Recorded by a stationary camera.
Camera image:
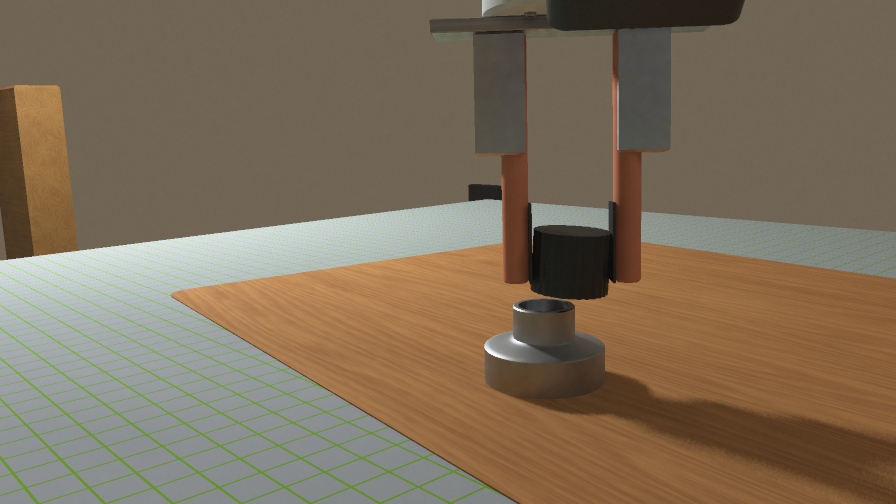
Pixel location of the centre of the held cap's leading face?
(568, 290)
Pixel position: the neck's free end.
(543, 305)
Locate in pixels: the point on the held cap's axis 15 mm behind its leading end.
(571, 257)
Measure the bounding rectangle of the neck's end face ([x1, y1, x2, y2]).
[514, 298, 573, 312]
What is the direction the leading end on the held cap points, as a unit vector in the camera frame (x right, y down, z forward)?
[-0.04, 0.98, 0.17]
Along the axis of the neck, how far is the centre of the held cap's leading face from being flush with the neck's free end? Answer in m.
0.0063 m
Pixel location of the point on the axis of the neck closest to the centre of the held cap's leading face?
(543, 291)
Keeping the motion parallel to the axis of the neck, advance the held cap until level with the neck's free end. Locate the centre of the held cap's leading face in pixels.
(568, 304)
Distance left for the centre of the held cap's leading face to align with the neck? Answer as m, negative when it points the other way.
0.0111
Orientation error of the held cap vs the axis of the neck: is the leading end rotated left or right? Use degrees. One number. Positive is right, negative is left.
-3.8
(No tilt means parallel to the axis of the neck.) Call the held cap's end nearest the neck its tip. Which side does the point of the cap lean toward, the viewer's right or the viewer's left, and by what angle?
The viewer's left, 3.8°
